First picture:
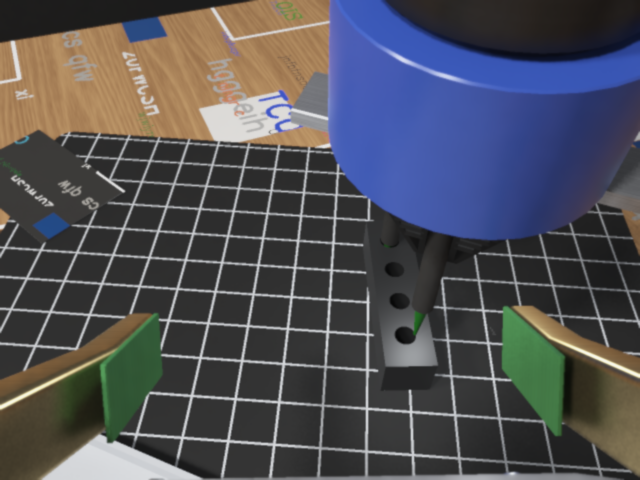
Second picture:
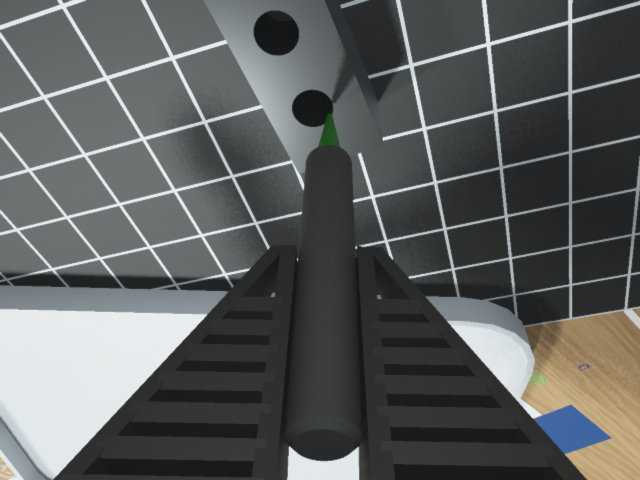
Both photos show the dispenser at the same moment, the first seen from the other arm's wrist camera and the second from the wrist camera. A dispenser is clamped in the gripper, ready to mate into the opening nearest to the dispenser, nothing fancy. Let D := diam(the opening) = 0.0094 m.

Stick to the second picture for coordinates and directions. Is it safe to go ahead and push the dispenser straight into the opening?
No. Tilt the dispenser's rear end 2 degrees to the far side, pivoting on its leading end. Move the dispenser 4 mm left. Then guide it straight in.

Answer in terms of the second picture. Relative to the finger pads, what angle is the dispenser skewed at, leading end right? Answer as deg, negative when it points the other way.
0
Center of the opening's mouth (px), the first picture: (405, 335)
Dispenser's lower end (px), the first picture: (414, 334)
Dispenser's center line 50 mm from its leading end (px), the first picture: (435, 254)
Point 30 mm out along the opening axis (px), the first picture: (415, 293)
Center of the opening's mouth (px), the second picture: (312, 108)
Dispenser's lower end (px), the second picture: (329, 116)
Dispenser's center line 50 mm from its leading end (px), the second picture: (326, 271)
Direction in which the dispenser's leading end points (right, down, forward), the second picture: [0.02, -0.65, 0.76]
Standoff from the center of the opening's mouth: 3 mm
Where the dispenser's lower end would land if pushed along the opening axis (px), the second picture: (329, 109)
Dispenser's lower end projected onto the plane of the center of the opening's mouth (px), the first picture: (413, 338)
